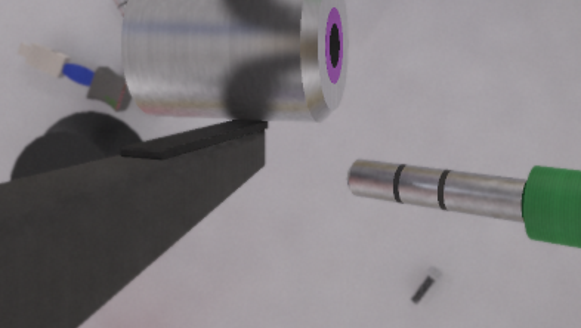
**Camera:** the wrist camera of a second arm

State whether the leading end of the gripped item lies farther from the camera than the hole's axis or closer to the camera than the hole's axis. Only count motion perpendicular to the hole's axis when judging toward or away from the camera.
Farther

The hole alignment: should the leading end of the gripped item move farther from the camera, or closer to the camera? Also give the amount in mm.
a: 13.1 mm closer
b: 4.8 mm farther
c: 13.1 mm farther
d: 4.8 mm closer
a

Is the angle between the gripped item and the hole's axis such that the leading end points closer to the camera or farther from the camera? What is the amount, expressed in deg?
Farther, 17.6 degrees

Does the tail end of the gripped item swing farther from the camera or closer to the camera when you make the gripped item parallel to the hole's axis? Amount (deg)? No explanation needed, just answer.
Farther, 17.6 degrees

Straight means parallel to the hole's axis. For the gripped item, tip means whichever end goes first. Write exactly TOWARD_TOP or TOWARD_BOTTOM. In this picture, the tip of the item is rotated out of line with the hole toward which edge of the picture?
TOWARD_TOP

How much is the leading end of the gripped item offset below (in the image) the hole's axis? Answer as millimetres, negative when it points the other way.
21.5

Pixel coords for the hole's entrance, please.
x=334, y=45

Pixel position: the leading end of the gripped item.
x=353, y=176

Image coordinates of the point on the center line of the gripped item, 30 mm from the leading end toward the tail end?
x=534, y=202

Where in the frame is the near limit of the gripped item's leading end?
x=347, y=177

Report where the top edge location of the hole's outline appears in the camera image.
x=335, y=23

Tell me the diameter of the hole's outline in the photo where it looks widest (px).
45 px

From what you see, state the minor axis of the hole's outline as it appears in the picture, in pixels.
10 px

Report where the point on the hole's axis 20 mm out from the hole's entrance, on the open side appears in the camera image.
x=466, y=45

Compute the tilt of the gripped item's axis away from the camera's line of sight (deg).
61.3 degrees

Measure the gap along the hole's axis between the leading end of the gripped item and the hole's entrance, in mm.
0.8 mm

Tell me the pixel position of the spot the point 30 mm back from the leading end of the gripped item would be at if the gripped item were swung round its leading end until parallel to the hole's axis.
x=541, y=189

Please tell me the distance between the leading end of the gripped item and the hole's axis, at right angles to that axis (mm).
25.1 mm
